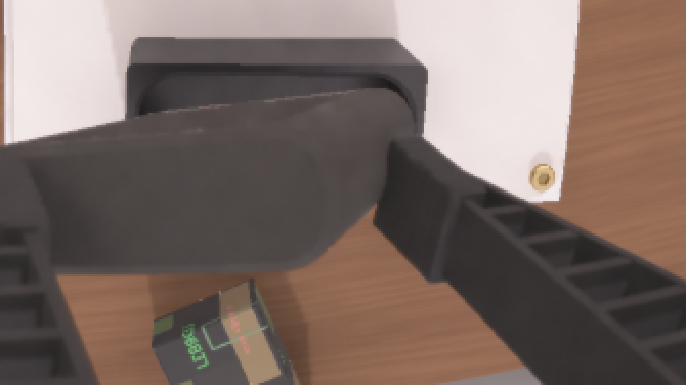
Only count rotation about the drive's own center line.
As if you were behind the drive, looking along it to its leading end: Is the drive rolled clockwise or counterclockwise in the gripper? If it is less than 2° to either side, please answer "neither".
counterclockwise

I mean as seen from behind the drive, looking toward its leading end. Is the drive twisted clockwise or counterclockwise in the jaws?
counterclockwise
